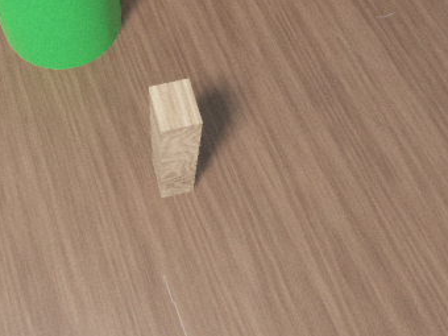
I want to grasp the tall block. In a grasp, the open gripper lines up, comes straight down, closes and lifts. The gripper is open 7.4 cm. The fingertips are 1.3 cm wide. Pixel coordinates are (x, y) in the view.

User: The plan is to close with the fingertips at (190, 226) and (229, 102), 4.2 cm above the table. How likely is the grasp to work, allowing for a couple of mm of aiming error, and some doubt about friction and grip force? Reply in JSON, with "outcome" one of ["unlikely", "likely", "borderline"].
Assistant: {"outcome": "unlikely"}
